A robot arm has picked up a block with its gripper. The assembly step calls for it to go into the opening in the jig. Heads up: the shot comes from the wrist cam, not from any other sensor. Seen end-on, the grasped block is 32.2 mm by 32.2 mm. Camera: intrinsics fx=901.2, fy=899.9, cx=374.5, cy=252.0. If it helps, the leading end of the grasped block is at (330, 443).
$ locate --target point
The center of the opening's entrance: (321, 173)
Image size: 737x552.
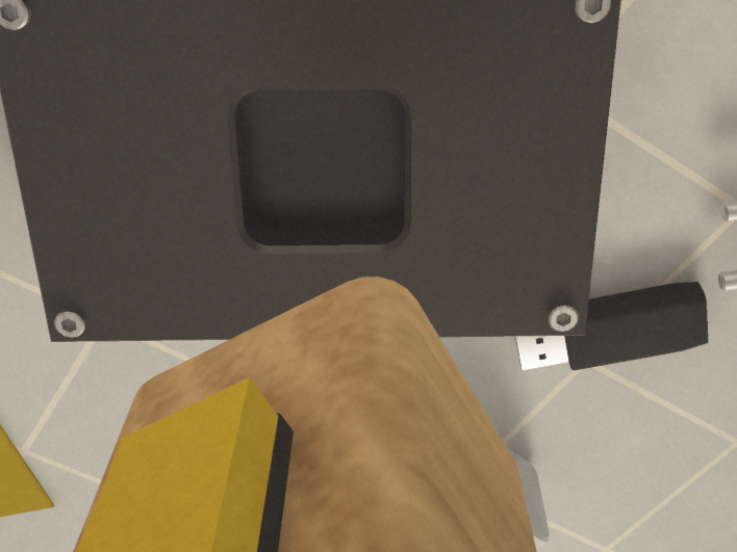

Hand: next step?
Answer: Roll the block 28° clockwise, as seen from its tail end. Shift the block 4.8 mm left and 5.5 mm away from the camera. Then push it straight in.
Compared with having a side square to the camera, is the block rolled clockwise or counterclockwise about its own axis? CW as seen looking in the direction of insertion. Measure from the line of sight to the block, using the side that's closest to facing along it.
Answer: counterclockwise
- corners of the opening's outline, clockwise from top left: (231, 93), (405, 90), (404, 246), (244, 248)
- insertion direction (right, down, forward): [0.00, -0.45, 0.90]
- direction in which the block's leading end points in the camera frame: [0.00, -0.45, 0.89]
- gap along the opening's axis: 89.9 mm
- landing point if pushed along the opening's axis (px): (348, 149)
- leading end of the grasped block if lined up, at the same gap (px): (281, 479)
